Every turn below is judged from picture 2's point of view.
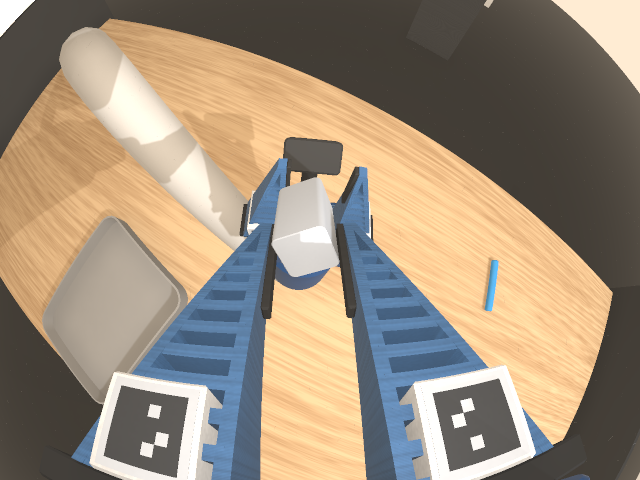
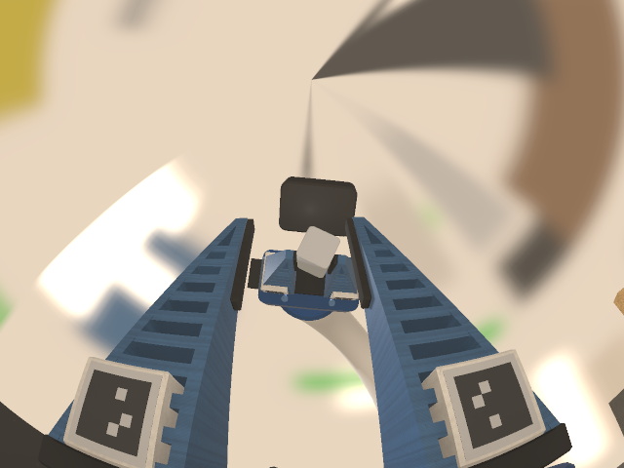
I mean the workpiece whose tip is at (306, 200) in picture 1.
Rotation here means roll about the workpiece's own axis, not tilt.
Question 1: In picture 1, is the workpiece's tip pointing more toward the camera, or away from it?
away
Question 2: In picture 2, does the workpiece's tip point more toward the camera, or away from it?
toward
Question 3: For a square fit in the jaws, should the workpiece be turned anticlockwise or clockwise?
anticlockwise
